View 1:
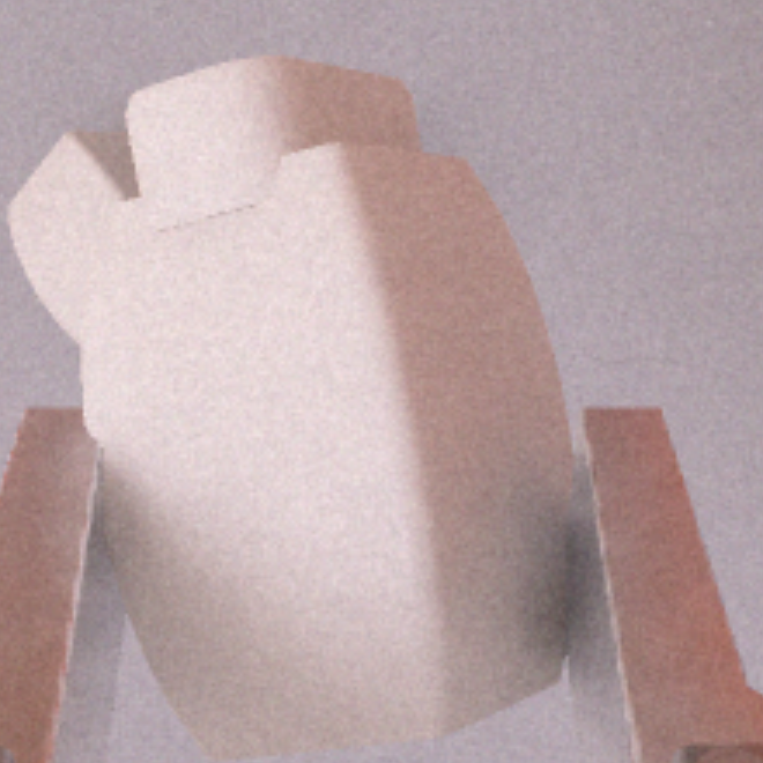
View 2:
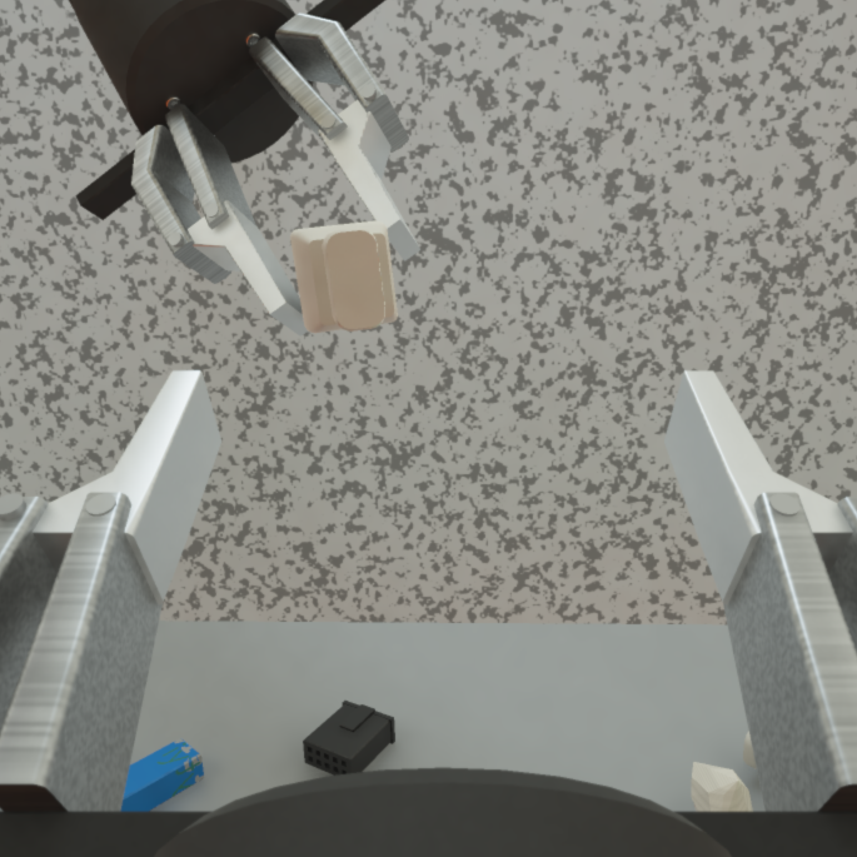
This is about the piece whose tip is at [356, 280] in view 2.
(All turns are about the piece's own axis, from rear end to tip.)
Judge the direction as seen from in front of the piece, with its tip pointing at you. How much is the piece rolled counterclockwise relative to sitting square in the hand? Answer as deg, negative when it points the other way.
-29
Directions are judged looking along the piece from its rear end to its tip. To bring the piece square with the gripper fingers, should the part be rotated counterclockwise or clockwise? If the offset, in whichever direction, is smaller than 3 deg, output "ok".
clockwise
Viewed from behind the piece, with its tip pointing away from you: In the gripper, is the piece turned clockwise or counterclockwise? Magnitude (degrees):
counterclockwise, 29 deg
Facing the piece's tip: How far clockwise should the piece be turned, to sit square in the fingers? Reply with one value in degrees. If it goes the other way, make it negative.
-29
